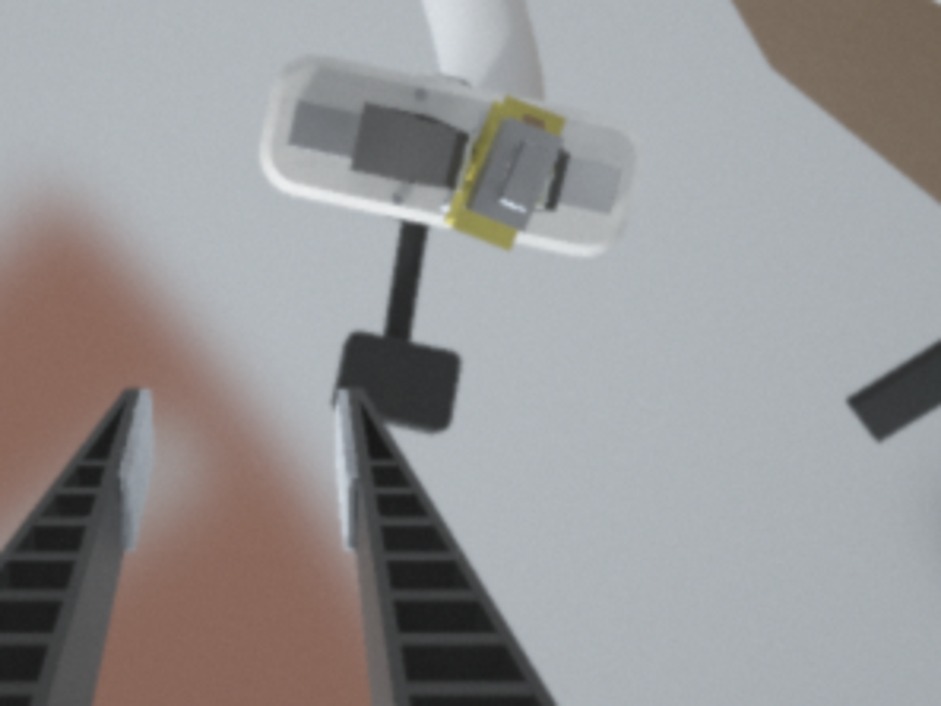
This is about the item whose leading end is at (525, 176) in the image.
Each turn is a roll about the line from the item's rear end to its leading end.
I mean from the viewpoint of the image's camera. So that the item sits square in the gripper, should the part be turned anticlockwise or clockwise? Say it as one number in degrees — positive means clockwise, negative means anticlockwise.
-9
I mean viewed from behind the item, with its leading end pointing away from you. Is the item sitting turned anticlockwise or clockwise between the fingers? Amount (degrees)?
9° anticlockwise
